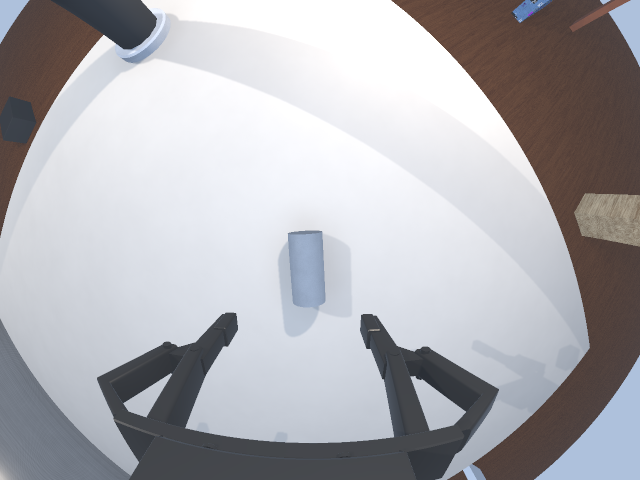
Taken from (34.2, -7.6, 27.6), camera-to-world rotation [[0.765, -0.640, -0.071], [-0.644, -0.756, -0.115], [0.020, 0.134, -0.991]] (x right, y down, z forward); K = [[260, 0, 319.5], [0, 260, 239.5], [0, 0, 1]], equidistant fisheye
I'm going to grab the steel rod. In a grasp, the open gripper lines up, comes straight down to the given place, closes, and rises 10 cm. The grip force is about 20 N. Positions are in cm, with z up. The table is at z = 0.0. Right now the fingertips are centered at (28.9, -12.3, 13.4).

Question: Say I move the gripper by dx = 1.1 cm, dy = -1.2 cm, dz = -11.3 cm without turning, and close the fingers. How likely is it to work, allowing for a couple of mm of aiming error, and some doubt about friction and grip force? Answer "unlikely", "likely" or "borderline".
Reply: borderline
